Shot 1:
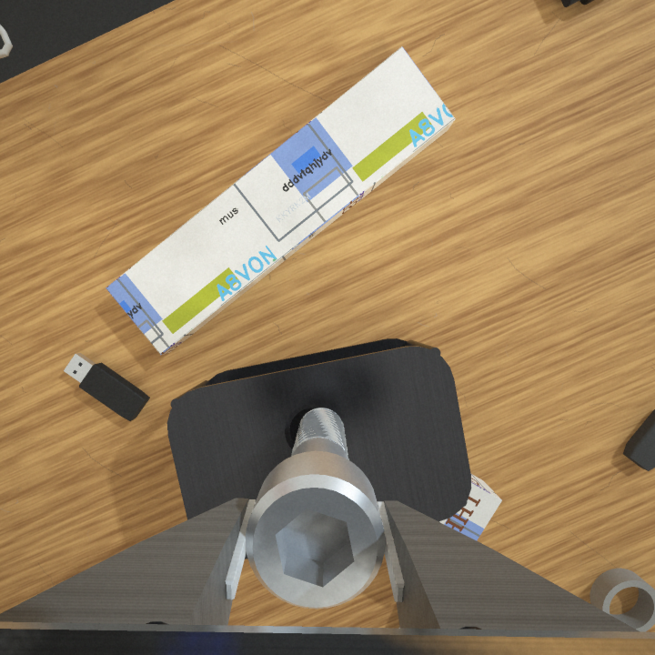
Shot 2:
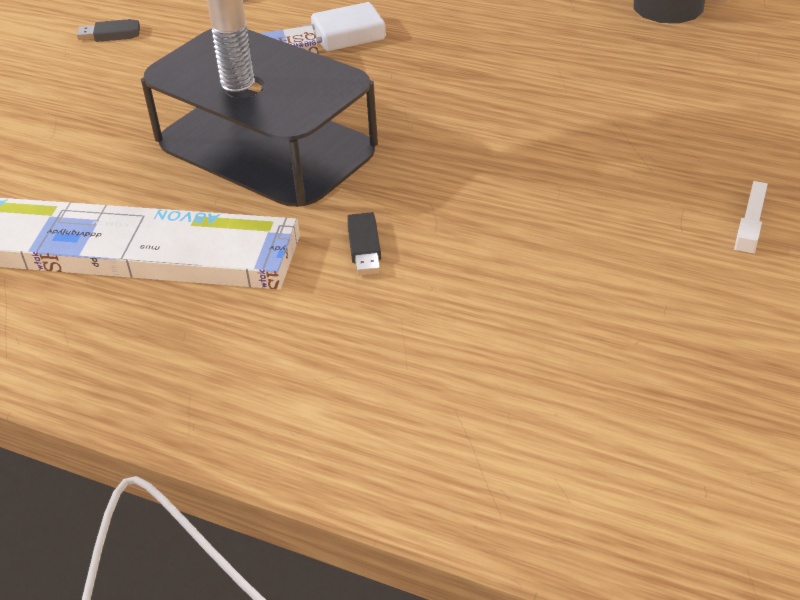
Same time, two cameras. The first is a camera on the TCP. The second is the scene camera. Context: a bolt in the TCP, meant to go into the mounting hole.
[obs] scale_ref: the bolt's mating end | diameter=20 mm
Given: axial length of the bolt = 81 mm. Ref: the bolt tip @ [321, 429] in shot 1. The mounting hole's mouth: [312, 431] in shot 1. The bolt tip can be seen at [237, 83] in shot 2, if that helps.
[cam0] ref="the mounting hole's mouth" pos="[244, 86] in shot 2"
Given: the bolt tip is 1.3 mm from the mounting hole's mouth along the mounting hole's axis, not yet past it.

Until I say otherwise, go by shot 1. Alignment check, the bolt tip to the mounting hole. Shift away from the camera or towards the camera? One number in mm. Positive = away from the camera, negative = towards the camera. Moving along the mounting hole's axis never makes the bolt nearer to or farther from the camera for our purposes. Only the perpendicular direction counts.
+1.6
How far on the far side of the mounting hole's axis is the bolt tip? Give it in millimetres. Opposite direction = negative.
-1.6
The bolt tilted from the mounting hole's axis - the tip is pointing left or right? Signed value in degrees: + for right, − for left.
+1
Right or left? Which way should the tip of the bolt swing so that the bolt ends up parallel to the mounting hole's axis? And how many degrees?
left, 1°
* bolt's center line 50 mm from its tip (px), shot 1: [318, 482]
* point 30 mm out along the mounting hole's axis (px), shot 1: [310, 458]
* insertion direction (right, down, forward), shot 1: [0.00, -0.07, 1.00]
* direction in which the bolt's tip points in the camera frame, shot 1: [0.02, -0.07, 1.00]
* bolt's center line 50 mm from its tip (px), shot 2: [225, 5]
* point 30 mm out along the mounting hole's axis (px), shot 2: [236, 40]
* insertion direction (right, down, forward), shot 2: [0.05, 0.73, 0.68]
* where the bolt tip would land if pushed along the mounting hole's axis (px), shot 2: [238, 85]
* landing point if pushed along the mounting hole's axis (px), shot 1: [321, 428]
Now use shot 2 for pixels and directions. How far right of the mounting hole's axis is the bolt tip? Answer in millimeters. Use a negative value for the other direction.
-3.3
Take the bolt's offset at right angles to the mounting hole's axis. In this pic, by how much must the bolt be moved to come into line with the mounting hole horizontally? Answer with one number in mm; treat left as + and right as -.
-3.3 mm
